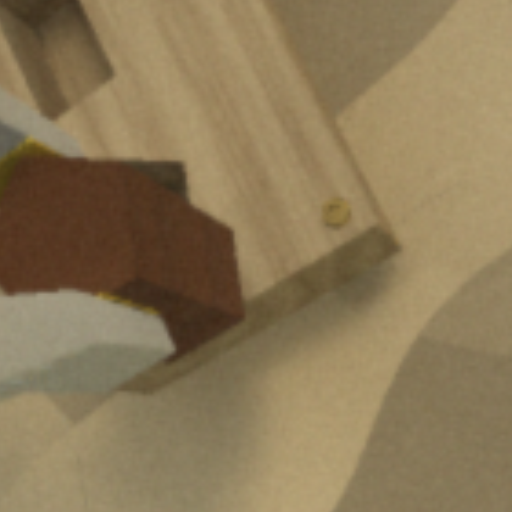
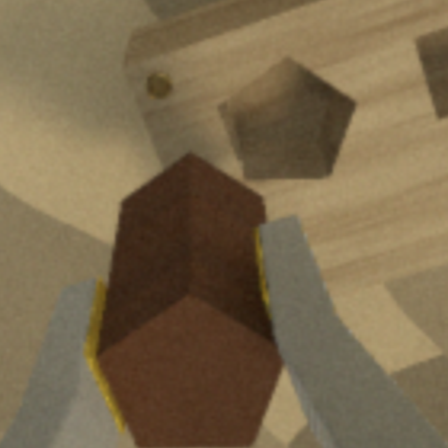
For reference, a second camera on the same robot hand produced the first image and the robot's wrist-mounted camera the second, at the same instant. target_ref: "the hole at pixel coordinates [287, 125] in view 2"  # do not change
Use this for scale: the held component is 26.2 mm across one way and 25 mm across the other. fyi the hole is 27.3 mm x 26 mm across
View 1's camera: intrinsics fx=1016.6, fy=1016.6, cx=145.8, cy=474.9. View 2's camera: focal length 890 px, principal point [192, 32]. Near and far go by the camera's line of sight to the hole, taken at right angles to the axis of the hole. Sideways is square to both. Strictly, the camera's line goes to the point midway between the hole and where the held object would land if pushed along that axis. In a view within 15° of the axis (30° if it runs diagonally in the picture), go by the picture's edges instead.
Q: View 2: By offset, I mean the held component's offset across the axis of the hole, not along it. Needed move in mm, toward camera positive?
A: 10.7 mm

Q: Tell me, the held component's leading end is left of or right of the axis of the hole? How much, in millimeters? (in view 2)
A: 20.0 mm left

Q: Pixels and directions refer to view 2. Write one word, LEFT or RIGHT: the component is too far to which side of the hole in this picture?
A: LEFT
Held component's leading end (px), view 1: [181, 288]
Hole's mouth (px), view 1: [136, 219]
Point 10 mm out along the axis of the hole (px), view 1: [114, 207]
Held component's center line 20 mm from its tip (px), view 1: [134, 269]
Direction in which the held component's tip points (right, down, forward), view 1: [0.42, -0.01, 0.91]
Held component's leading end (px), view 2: [192, 219]
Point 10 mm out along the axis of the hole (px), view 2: [292, 146]
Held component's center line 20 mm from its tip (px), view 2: [192, 278]
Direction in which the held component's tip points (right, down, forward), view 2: [0.00, -0.29, 0.96]
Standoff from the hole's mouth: 13.4 mm
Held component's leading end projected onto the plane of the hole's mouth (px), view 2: [192, 186]
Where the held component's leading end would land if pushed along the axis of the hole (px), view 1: [208, 299]
